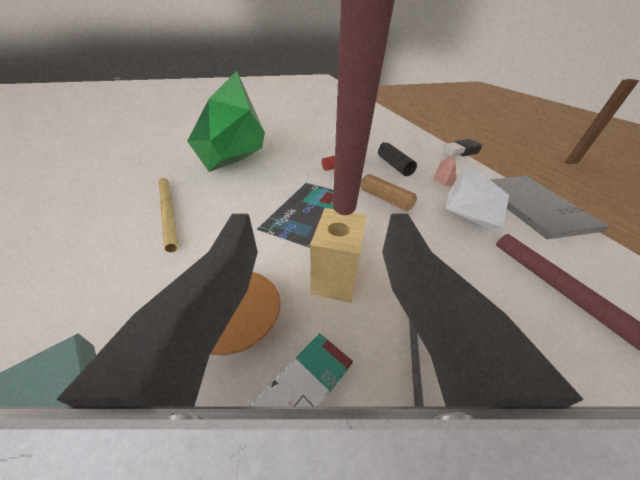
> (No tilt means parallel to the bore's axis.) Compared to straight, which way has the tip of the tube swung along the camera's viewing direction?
Away from the camera
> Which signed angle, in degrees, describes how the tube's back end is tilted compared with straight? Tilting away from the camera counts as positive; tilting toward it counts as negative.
-21°
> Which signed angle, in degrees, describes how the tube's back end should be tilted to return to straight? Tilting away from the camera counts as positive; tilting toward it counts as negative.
+21°
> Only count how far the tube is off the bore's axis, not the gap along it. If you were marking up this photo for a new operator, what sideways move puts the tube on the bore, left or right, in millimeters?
Left, 2 mm
